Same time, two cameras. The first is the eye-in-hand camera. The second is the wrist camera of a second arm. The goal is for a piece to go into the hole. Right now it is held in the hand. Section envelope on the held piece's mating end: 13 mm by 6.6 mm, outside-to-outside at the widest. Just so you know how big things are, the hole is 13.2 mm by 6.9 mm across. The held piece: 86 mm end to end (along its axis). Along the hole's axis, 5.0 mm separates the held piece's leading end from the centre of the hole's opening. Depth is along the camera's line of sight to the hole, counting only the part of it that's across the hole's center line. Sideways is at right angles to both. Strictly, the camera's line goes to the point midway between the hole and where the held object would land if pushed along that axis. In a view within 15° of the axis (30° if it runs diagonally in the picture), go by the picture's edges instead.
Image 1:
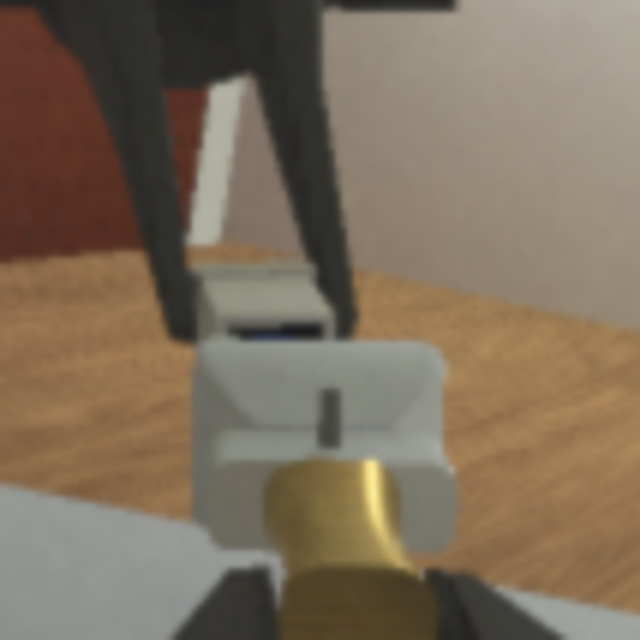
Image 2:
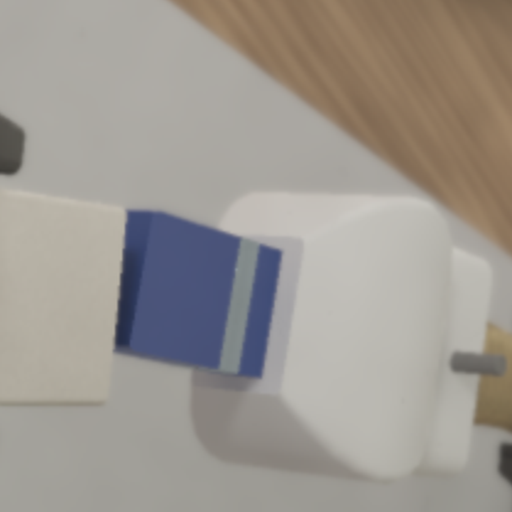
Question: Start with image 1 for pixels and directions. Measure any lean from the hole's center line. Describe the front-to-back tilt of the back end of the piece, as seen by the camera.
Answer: Leaning toward the camera

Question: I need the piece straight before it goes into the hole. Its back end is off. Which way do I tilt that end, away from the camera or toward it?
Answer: Away from the camera.

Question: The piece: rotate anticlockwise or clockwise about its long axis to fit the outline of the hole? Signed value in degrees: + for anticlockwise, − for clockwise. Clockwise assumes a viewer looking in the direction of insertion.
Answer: 0

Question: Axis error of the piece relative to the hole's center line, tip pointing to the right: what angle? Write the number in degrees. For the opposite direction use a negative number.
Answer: 5

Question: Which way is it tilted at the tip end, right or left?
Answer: right
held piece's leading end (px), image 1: (299, 361)
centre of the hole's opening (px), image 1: (275, 351)
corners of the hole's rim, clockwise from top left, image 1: (230, 329), (321, 327), (319, 373), (229, 375)
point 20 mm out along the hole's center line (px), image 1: (299, 398)
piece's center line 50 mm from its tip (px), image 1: (326, 484)
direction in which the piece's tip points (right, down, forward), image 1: [0.00, -0.16, 0.99]
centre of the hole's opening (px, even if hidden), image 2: (72, 302)
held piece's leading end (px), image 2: (115, 277)
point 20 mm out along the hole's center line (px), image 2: (214, 314)
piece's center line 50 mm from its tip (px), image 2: (412, 356)
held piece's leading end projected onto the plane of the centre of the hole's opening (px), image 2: (76, 273)
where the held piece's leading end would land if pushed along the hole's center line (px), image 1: (293, 350)
